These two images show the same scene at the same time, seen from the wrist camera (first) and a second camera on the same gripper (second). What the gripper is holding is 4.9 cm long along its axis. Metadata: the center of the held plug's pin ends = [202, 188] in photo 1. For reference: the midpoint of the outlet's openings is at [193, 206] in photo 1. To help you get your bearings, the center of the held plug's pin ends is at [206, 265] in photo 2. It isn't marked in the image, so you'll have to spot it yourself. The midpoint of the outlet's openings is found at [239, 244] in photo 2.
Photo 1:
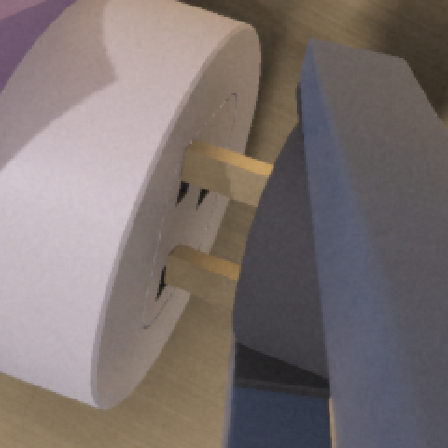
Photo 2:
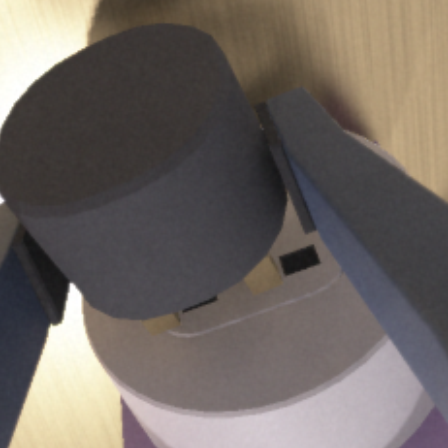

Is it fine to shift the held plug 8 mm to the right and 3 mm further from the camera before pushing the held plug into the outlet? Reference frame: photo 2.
Not yet. Tilt the held plug's rear end 3.8° to the right and 5.1° further from the camera, pivoting on its tip. Then make that move, and guide it straight in.
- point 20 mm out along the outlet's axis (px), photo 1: [287, 239]
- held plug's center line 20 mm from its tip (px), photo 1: [299, 223]
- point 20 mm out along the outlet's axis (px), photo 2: [207, 178]
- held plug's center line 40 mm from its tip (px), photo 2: [125, 140]
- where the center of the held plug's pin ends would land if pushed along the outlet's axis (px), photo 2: [210, 271]
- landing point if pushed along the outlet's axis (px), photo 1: [192, 184]
